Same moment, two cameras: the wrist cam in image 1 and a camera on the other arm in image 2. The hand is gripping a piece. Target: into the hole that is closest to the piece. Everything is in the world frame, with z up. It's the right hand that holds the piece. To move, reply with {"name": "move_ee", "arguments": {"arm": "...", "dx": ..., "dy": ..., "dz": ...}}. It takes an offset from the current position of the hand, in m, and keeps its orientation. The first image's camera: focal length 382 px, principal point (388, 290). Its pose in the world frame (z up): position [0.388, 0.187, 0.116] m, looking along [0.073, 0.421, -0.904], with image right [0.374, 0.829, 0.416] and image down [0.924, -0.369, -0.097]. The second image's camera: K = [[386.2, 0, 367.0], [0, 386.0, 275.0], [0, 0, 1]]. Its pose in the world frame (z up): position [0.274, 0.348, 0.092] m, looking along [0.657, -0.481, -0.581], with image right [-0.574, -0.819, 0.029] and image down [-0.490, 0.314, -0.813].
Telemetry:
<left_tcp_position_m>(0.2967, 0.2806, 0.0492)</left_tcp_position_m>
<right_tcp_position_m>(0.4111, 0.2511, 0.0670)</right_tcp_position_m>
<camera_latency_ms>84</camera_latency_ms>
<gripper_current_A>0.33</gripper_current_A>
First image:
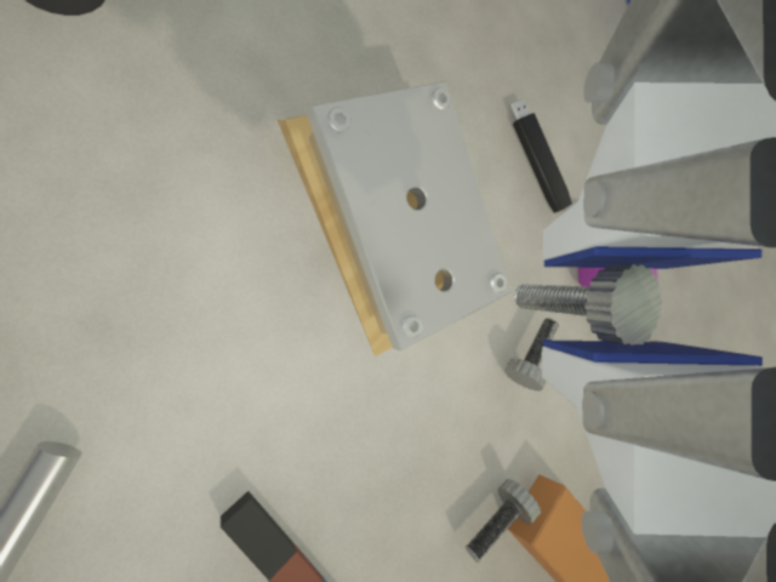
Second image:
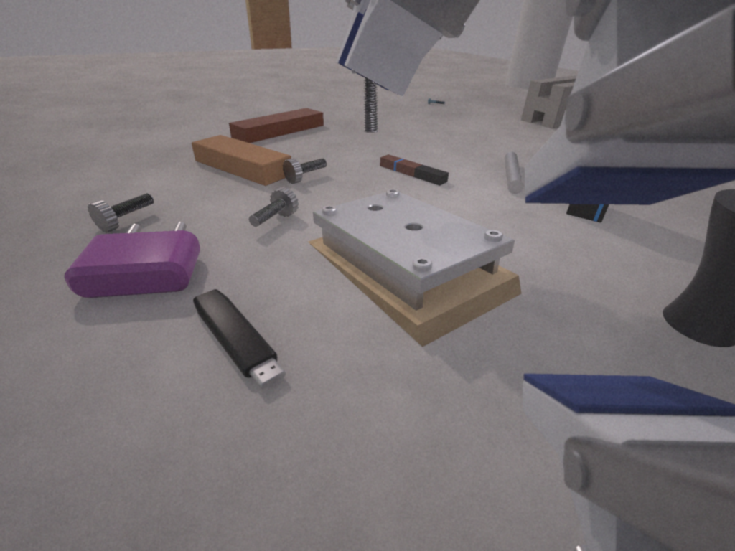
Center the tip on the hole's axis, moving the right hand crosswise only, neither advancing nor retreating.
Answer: {"name": "move_ee", "arguments": {"arm": "right", "dx": -0.0046, "dy": 0.0017, "dz": 0.0004}}
